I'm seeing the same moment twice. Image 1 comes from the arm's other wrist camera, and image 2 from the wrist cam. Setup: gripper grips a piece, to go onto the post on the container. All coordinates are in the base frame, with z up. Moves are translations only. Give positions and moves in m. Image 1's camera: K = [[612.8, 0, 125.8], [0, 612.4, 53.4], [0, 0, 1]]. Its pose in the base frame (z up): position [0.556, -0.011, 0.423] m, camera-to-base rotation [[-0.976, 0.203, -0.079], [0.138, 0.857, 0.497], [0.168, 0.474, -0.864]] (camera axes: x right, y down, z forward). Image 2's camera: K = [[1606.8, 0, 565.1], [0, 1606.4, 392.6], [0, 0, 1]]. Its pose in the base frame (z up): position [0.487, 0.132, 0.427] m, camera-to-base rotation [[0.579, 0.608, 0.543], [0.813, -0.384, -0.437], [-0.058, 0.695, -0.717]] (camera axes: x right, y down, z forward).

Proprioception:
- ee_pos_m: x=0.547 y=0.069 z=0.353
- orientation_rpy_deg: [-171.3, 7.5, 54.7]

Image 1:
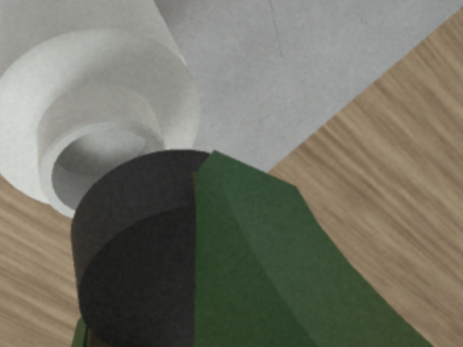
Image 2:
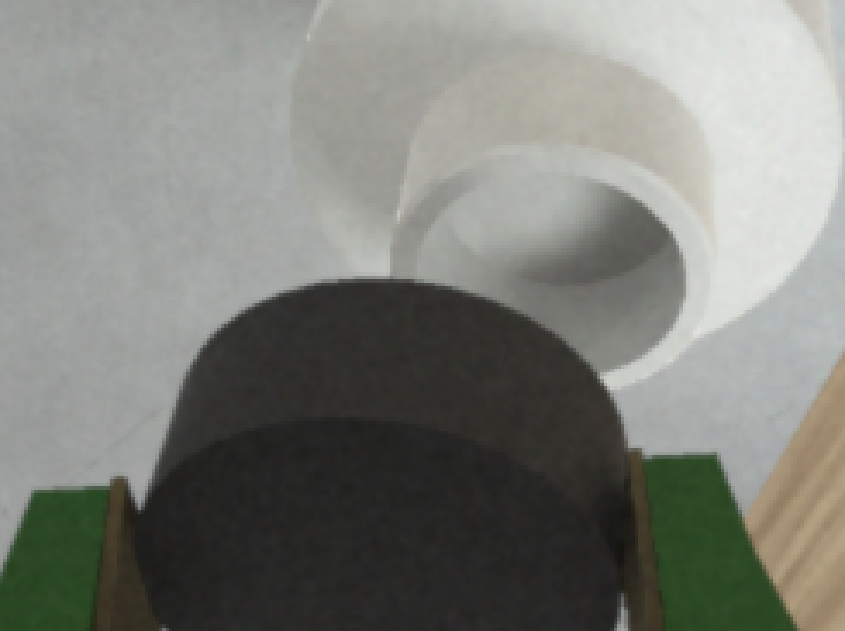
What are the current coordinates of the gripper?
x=0.547 y=0.069 z=0.353

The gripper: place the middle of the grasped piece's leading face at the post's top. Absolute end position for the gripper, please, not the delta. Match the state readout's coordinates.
x=0.555 y=0.075 z=0.330
